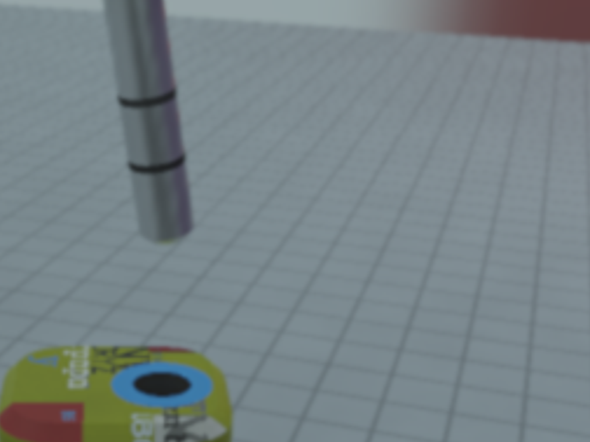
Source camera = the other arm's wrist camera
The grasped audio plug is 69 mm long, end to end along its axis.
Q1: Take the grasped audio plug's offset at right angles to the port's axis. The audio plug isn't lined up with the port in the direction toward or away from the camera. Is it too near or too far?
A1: Too near

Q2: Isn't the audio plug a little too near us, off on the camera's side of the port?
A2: Yes

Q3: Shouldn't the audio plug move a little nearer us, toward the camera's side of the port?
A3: No

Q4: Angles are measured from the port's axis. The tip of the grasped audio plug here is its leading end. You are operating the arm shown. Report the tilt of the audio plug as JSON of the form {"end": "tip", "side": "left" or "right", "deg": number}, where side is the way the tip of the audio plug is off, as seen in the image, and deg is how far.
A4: {"end": "tip", "side": "right", "deg": 8.4}

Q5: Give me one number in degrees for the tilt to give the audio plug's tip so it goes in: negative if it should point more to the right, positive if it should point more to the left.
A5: +8.4°

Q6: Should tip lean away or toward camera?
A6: toward
